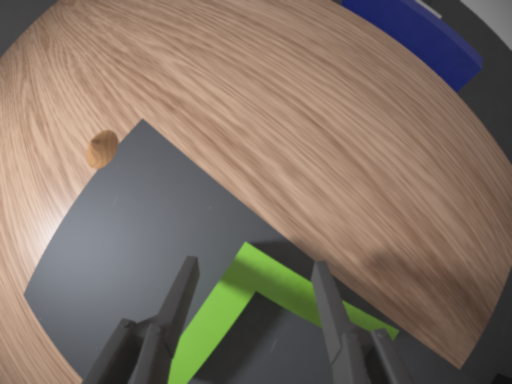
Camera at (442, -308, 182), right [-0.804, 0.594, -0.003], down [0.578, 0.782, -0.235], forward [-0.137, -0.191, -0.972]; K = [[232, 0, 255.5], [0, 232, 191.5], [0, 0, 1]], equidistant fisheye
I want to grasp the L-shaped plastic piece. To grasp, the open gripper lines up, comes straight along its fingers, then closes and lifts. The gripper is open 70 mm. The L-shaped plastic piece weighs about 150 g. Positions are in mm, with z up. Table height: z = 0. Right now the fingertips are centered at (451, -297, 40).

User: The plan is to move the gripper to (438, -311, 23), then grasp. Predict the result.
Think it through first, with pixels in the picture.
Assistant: Open fingertips: (207, 236) and (308, 240)
Their height above the table: 23 mm
Way in: clear.
The fingers overlap it by 14 mm from their tips.
They meet a corner or a slope.
That's too steep for friction to hold.
Answer: It slips out of the fingers as they lift.

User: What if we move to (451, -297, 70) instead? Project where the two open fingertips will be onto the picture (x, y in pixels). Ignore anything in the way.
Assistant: (184, 271) and (326, 276)
